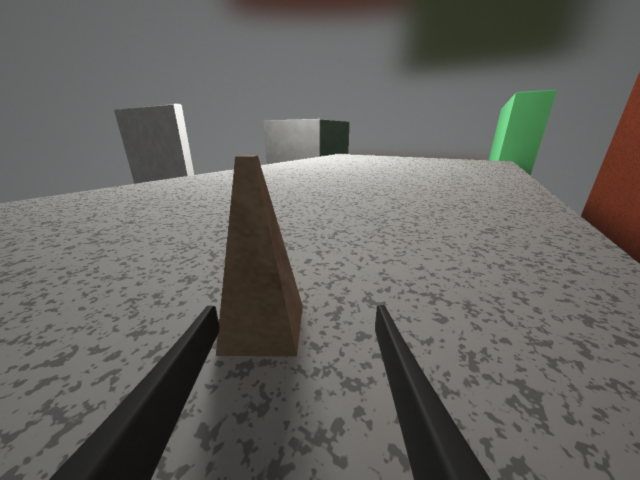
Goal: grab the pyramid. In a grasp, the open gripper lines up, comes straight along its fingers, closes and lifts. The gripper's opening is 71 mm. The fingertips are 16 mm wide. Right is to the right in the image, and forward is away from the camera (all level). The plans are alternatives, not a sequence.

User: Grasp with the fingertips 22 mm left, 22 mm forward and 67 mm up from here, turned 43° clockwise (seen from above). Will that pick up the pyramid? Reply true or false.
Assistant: false

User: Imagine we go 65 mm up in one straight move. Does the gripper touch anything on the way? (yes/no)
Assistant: no

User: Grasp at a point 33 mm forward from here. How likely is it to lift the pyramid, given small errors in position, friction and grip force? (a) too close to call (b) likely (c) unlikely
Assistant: c

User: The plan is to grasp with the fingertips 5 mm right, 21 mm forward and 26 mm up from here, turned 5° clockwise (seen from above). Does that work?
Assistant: No.

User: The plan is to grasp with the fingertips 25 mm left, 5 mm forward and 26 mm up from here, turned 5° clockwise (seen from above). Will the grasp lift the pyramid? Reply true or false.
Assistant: false
